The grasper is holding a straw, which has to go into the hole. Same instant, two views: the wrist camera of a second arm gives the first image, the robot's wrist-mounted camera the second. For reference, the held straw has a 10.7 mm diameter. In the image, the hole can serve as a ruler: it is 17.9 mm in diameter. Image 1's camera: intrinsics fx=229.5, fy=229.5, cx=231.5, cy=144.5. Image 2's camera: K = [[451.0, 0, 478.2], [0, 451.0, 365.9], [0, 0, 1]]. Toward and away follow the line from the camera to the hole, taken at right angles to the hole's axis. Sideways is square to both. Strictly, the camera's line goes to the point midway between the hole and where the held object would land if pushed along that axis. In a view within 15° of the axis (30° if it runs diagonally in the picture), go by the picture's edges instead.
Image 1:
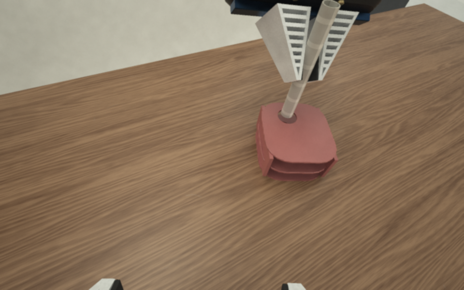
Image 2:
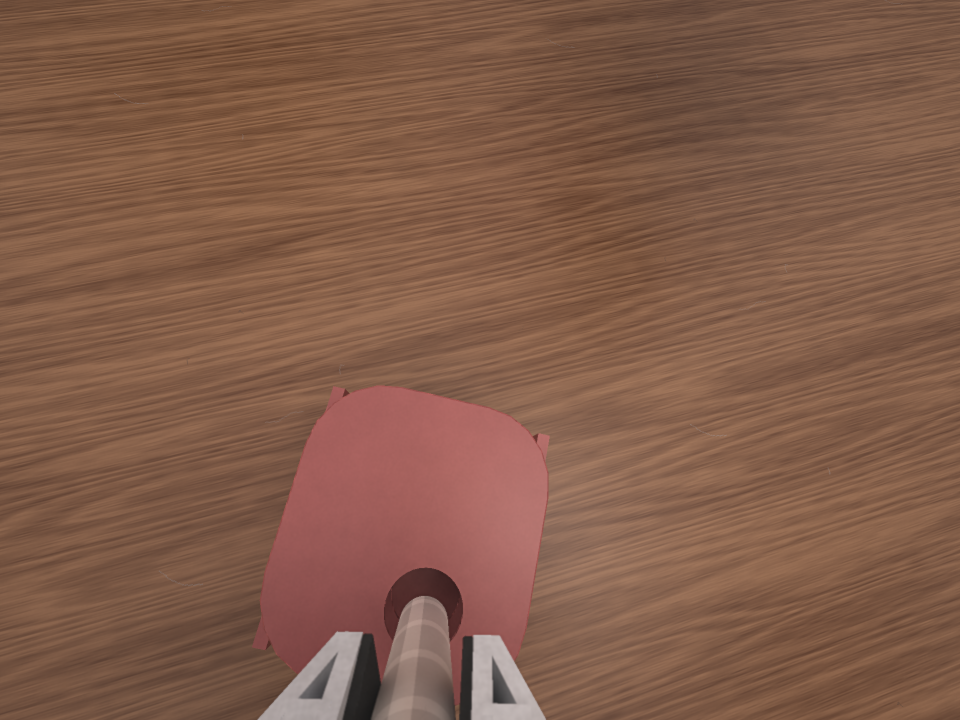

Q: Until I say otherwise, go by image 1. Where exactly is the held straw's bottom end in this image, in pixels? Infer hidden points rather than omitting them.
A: x=286, y=113
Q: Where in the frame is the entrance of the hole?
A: x=287, y=116
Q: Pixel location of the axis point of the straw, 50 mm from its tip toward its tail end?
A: x=306, y=66
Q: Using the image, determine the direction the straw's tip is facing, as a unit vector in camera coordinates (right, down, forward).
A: [-0.09, 0.59, 0.80]
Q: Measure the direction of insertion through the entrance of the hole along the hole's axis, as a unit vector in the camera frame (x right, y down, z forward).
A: [-0.09, 0.59, 0.80]
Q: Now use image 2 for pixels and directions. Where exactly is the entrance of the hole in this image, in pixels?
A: x=423, y=610
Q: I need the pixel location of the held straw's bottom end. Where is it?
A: x=423, y=622
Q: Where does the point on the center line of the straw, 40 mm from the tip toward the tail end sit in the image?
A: x=415, y=706
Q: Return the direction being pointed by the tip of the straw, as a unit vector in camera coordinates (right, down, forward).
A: [-0.09, 0.26, 0.96]
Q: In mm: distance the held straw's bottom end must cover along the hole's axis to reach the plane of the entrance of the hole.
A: 1.2 mm
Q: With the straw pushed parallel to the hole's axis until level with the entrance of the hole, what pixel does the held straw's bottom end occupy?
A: x=423, y=620
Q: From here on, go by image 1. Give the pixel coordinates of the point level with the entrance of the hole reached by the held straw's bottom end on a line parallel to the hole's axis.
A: x=286, y=114
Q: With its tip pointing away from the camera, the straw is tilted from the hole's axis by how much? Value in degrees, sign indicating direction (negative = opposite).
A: 0
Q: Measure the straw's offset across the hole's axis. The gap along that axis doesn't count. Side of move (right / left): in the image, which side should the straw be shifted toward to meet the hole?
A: Right
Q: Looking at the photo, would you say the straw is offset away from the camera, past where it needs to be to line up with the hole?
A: Yes
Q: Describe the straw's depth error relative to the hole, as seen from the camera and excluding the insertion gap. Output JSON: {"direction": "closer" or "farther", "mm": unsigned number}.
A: {"direction": "farther", "mm": 1.6}
